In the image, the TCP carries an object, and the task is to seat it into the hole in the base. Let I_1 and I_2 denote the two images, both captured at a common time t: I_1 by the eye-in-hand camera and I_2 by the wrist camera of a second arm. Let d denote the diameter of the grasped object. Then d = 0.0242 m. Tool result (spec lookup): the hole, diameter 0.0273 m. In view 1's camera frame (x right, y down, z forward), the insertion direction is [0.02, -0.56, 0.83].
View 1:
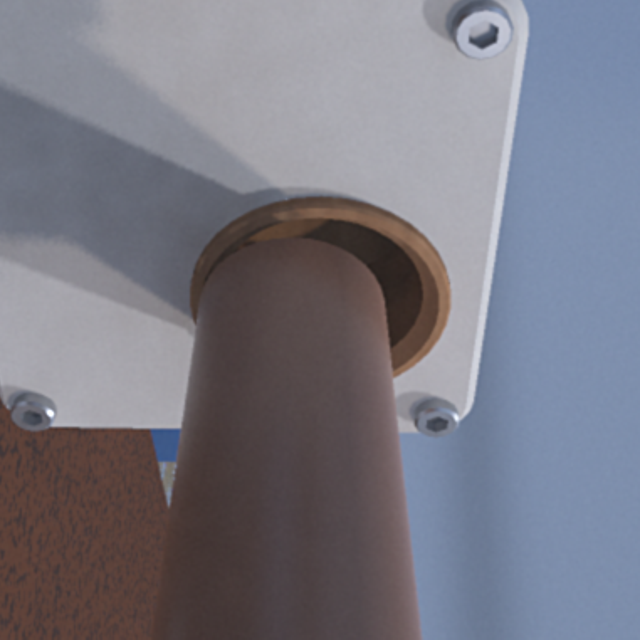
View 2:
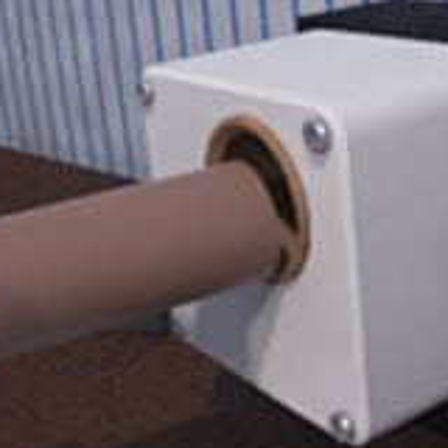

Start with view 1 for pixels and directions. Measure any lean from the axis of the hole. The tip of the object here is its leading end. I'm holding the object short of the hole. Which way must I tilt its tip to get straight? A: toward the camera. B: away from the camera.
A
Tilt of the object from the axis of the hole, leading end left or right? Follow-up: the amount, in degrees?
left, 1°
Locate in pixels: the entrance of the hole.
(319, 308)
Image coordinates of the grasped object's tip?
(292, 312)
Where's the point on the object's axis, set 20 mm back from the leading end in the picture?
(290, 431)
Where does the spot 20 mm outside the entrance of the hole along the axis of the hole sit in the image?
(318, 433)
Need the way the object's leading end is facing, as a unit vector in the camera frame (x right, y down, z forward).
[0.00, -0.50, 0.86]
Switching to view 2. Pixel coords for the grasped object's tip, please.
(247, 220)
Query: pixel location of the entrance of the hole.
(249, 202)
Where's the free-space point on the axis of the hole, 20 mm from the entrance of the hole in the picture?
(160, 231)
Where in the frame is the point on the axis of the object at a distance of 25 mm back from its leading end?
(130, 253)
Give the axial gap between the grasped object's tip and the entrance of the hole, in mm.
1.0 mm
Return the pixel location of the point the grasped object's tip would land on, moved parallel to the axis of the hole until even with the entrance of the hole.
(251, 219)
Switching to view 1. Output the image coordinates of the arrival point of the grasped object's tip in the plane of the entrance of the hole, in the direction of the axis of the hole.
(292, 307)
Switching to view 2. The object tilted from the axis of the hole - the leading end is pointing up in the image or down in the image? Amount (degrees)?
down, 2°
